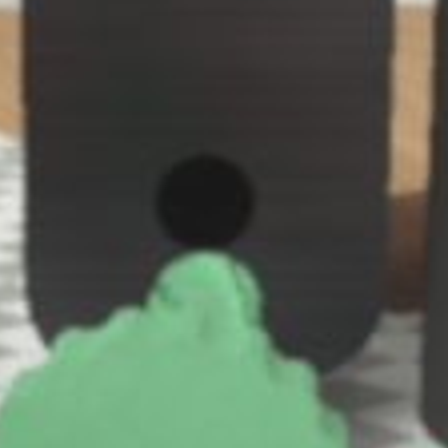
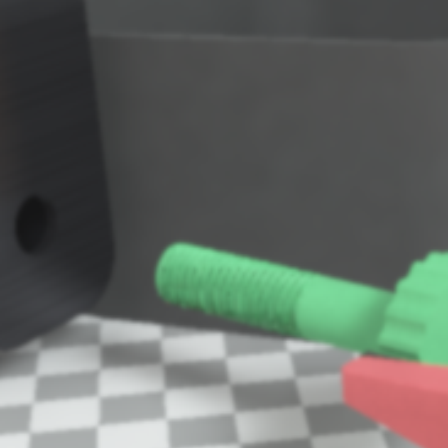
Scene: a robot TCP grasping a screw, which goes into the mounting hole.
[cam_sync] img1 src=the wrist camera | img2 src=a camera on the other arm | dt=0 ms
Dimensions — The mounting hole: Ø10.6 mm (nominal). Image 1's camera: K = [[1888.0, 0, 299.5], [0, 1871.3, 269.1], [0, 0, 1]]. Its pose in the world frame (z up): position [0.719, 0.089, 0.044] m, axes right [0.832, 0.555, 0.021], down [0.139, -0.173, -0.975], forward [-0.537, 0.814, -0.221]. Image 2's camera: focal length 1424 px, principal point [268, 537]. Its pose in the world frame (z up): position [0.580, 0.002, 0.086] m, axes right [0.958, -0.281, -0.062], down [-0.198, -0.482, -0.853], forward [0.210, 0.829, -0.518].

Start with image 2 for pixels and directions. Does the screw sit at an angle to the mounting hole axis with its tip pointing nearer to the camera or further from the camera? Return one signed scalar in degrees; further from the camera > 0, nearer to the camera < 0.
4.5

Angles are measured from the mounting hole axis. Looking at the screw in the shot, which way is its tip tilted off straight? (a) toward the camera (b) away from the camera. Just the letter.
b

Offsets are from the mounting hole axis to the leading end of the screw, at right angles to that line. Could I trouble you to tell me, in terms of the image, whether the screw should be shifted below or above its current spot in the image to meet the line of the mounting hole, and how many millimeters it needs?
Above, 3.4 mm

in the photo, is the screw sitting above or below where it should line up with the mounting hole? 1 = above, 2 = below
2

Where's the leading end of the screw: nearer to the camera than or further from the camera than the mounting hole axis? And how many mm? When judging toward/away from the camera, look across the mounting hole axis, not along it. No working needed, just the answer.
Further, 0.4 mm

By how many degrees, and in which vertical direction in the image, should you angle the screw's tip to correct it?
1.9° down

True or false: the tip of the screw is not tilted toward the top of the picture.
False
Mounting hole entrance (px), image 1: [205, 203]
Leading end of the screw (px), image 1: [206, 305]
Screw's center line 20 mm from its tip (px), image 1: [193, 365]
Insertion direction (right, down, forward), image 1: [-0.08, -0.22, 0.97]
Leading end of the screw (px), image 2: [176, 273]
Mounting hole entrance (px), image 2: [35, 225]
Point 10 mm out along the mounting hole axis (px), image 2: [78, 233]
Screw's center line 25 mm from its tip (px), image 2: [295, 303]
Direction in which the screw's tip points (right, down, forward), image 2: [-0.76, -0.29, 0.58]
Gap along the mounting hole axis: 31.6 mm
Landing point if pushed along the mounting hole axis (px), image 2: [34, 244]
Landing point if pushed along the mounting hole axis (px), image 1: [195, 233]
